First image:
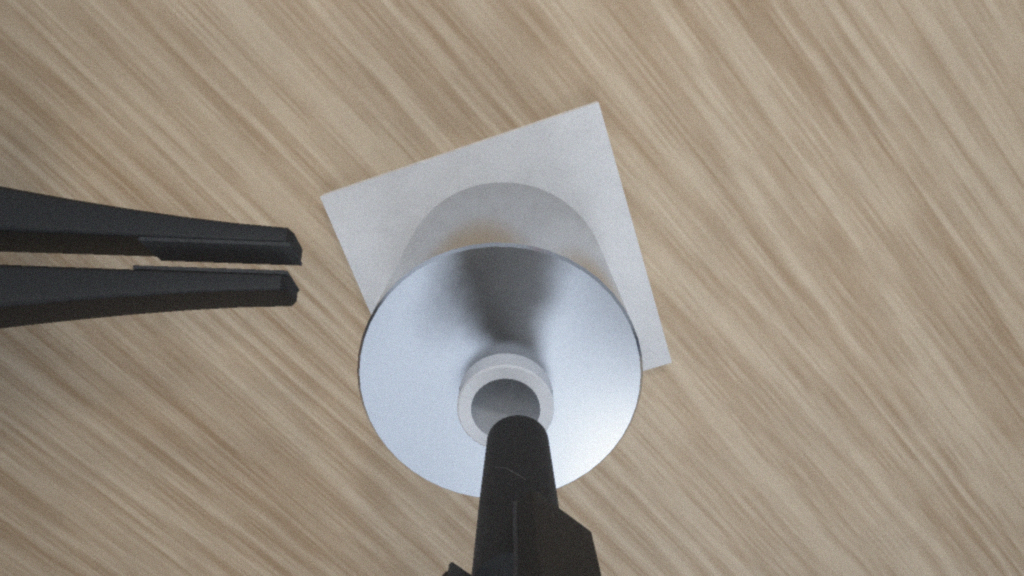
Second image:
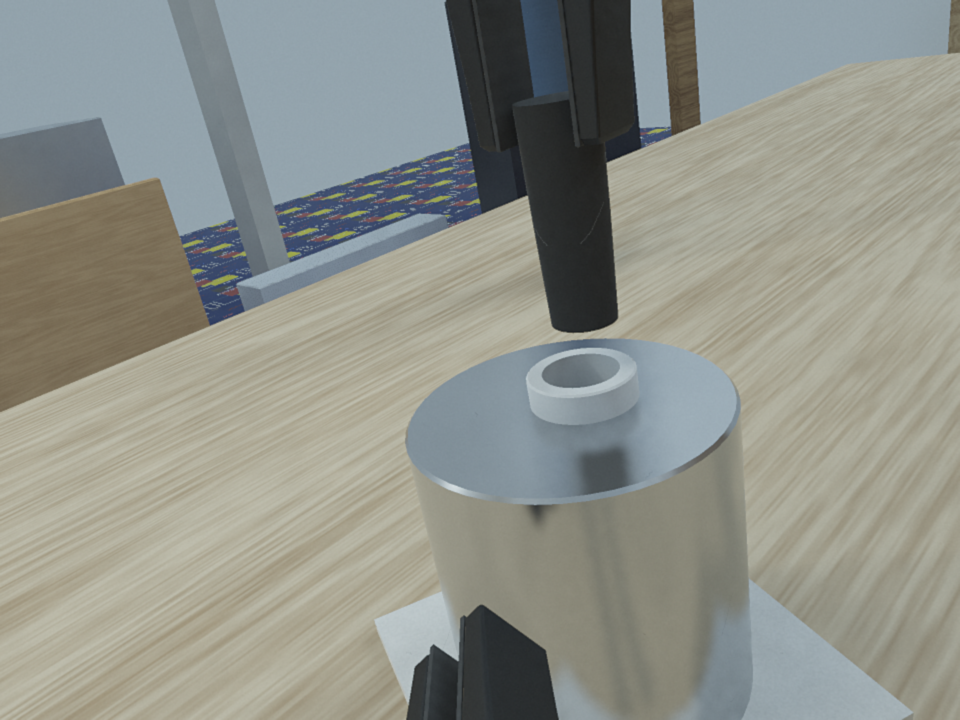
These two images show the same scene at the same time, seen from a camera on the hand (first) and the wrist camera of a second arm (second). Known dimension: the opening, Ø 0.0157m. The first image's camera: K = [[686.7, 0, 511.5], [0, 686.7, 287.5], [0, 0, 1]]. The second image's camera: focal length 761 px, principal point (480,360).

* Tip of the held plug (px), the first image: (517,442)
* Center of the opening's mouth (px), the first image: (505,409)
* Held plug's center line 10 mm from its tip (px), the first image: (518,469)
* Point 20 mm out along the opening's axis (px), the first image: (504,460)
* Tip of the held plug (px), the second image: (584,319)
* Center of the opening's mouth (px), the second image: (580,370)
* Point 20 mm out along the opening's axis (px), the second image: (567,275)
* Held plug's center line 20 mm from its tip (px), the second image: (571,221)
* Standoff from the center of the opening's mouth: 9 mm
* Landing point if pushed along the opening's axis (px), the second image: (590,362)
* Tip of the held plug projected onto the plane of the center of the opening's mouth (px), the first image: (517,419)
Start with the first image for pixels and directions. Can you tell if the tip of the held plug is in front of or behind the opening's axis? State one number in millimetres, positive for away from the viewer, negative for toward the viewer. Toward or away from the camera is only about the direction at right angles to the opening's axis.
3
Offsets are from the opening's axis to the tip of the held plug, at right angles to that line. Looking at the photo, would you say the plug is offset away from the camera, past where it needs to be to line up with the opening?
Yes
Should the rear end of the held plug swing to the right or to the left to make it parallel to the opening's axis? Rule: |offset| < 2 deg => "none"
none
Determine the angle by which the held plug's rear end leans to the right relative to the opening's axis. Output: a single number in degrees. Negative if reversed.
0
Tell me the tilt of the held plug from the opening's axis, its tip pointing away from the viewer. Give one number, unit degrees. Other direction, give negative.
0
